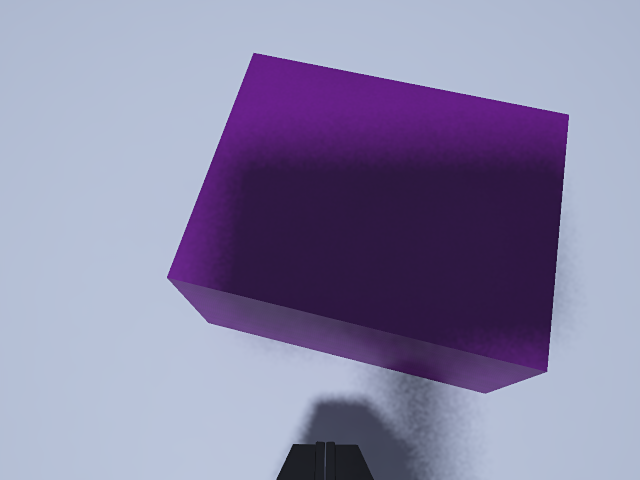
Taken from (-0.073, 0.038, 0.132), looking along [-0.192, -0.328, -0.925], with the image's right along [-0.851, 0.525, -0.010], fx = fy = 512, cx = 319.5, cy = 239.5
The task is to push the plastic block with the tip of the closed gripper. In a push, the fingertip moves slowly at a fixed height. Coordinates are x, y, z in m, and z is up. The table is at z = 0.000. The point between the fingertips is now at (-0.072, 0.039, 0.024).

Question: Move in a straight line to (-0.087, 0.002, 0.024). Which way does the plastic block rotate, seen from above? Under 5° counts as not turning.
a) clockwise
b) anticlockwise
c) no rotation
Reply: a

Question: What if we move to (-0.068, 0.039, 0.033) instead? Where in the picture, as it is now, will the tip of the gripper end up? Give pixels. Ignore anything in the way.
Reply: (308, 472)

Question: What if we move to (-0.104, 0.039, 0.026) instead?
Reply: (461, 368)

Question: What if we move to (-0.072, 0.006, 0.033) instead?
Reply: (237, 306)

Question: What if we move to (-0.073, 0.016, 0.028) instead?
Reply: (268, 352)

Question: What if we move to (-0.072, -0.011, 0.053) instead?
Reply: (172, 194)
